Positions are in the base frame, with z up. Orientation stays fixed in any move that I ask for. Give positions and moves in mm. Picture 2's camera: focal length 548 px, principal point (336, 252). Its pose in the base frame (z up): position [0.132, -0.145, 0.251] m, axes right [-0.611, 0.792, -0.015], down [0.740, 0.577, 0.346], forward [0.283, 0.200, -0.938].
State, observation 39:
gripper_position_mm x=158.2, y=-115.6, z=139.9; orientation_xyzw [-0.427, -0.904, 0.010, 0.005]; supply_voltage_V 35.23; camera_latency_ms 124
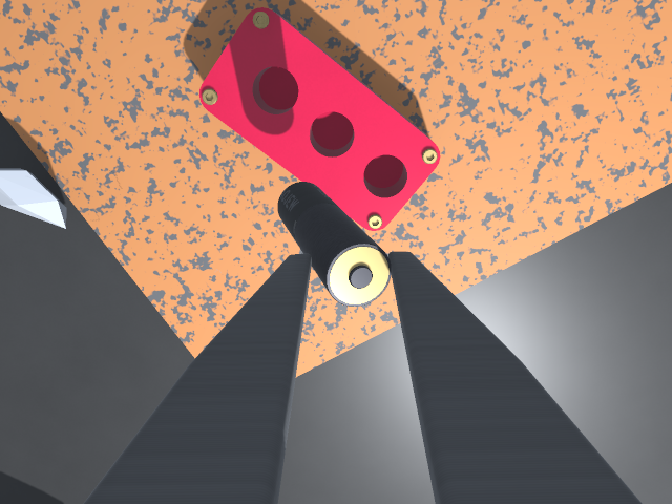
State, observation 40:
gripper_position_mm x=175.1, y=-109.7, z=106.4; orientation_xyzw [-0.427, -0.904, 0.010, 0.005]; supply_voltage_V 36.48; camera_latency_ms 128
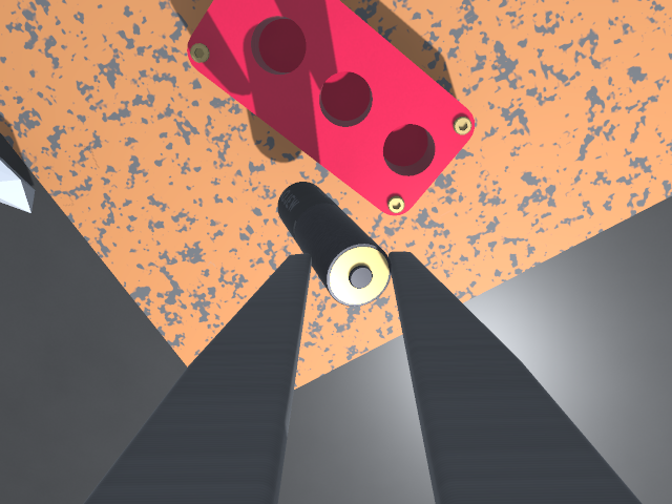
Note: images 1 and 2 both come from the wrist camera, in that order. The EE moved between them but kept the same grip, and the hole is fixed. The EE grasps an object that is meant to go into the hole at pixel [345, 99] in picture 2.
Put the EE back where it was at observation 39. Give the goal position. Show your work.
Now at x=175.1, y=-109.7, z=106.4
Move by x=-16.9, y=-5.9, z=33.5
x: 175.1 - 16.9 = 158.2
y: -109.7 - 5.9 = -115.6
z: 106.4 + 33.5 = 139.9
So: x=158.2, y=-115.6, z=139.9

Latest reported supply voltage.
36.48 V

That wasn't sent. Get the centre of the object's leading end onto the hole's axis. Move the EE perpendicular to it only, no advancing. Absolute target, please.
x=135.8, y=-119.9, z=106.4
